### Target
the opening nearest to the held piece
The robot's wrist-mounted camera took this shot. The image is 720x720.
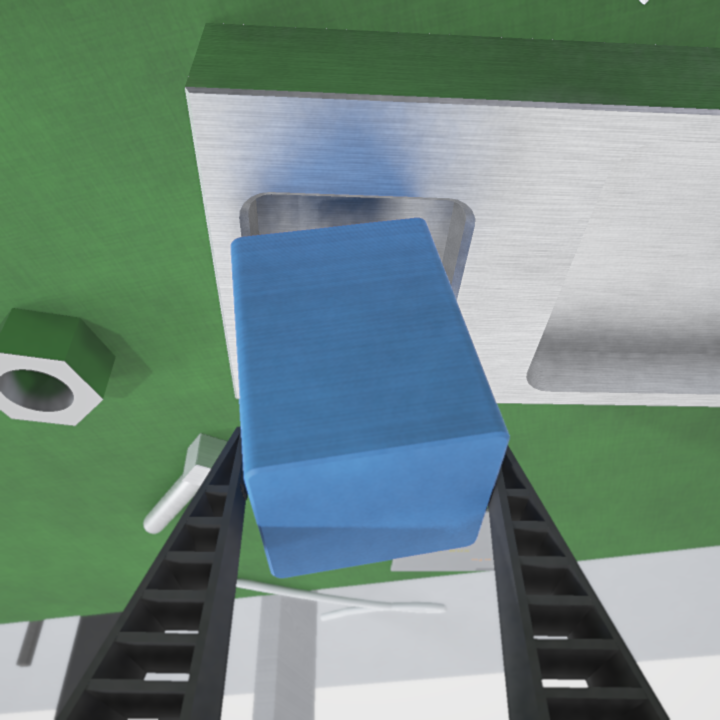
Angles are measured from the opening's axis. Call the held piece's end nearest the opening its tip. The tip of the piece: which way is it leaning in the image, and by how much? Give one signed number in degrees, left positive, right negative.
9°

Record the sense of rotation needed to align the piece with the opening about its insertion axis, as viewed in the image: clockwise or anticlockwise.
clockwise

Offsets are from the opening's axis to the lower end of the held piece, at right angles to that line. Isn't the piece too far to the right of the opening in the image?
No

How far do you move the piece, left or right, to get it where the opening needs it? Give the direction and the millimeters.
5.6 mm right

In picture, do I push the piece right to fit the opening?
Yes
